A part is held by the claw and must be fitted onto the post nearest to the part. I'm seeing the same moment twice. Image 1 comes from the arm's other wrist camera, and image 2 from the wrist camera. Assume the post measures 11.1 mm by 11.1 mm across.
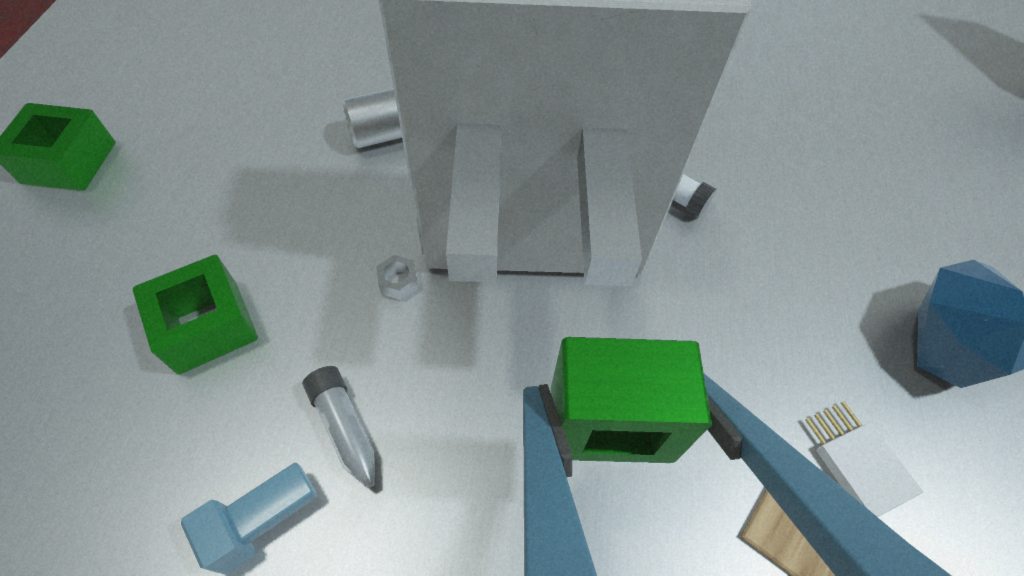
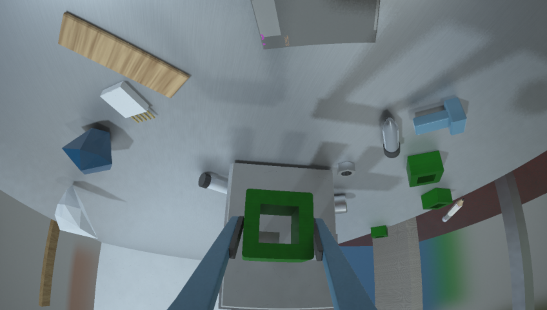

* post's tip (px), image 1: [612, 272]
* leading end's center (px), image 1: [618, 366]
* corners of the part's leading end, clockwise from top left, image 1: [562, 335], [700, 340], [665, 391], [550, 388]
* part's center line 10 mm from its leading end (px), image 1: [622, 412]
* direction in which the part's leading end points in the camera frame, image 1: [0.02, -0.85, 0.52]
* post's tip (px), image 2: [268, 242]
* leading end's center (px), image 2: [274, 231]
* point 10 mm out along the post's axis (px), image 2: [270, 239]
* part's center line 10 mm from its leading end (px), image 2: [277, 227]
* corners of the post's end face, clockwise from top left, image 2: [258, 231], [279, 232], [279, 253], [257, 252]
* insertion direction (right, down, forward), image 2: [-0.12, 0.46, 0.88]
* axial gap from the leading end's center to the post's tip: 22 mm
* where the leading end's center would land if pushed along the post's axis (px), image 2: [268, 239]
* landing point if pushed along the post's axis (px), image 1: [610, 275]
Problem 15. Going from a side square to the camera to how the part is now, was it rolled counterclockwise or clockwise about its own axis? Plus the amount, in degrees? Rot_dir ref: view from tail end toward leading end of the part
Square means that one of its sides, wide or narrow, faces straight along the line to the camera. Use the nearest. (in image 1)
12° clockwise
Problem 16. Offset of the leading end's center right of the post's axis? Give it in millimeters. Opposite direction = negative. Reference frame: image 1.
0
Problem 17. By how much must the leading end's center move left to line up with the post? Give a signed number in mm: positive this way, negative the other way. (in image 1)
0
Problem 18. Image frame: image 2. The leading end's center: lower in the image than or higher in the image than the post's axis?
higher
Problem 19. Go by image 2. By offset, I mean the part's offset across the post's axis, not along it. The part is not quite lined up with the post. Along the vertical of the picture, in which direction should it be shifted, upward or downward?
Downward
